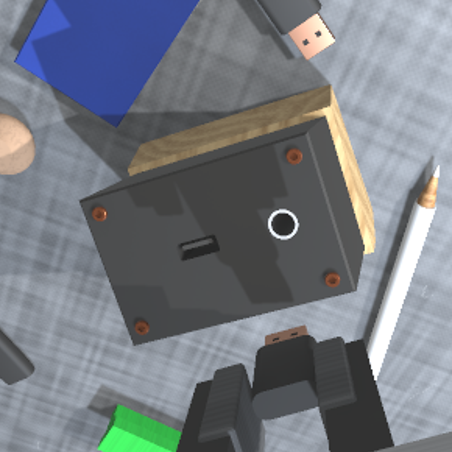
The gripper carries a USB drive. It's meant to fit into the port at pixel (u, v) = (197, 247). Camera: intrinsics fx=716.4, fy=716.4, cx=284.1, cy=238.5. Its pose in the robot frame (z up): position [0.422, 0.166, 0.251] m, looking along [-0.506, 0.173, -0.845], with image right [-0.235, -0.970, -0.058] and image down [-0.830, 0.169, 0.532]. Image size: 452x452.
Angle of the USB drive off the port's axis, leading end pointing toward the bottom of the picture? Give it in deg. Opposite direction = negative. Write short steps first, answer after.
Leading end at [287, 337]
30 mm back along its center line: [287, 379]
If it were straight, that would be at [268, 384]
The difference has a component of 5.1 px toward the top of the picture
At about 3.73 px/mm, that's 5.1 / 3.73 = 1.4 mm
Its tail end leans asin(1.4 / 30) = 3° that way, so its leading end points toward the bottom of the picture
Final answer: +3
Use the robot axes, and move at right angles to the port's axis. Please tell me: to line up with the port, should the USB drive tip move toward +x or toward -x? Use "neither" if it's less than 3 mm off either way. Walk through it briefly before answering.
Move to the right ≈ -28.2 mm, along [-0.19, -0.98, 0.09]
Move toward the bottom of the picture ≈ -22.8 mm, along [-0.93, 0.21, 0.30]
x: -28.2 × -0.19 + -22.8 × -0.93 = 26.6 mm
Final answer: +x
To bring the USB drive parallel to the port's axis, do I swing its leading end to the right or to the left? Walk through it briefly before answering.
Leading end at [287, 337]
30 mm back along its center line: [287, 379]
If it were straight, that would be at [268, 384]
The difference has a component of 18.7 px to the right
At about 4.03 px/mm, that's 18.7 / 4.03 = 4.6 mm
Its tail end leans asin(4.6 / 30) = 9° that way, so its leading end points to the left
Final answer: right
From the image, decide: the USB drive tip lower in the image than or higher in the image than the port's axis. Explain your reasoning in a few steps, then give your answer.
Leading end at [287, 337], port at [197, 247]
Gap along the axis ≈ 8.7 mm
Pushed straight in, it lands at [292, 325]
Its miss has a component of 73.0 px toward the bottom of the picture
Scale that way ≈ 3.21 px/mm
Offset = 73.0 / 3.21 = 22.7 mm
Final answer: lower
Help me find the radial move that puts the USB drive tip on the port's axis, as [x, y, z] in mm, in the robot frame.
[26.5, 22.8, -9.4]
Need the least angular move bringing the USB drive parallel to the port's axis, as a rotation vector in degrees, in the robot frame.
[-9, -1, 3]
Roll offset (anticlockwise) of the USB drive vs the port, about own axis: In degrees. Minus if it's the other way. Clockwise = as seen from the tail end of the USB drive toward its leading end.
-1
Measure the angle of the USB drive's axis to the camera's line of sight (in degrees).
20 degrees
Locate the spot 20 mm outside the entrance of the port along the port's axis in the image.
[177, 267]
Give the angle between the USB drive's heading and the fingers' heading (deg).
0 degrees
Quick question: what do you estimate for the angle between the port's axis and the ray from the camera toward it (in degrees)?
22 degrees
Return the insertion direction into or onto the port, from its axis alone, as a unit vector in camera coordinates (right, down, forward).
[0.16, -0.25, 0.95]
